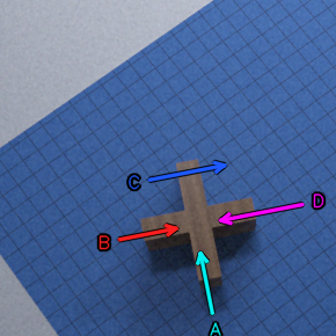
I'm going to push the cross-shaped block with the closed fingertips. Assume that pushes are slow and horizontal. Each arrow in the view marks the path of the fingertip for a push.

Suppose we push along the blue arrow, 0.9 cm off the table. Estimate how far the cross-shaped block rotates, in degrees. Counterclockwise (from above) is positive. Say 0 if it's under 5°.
-43
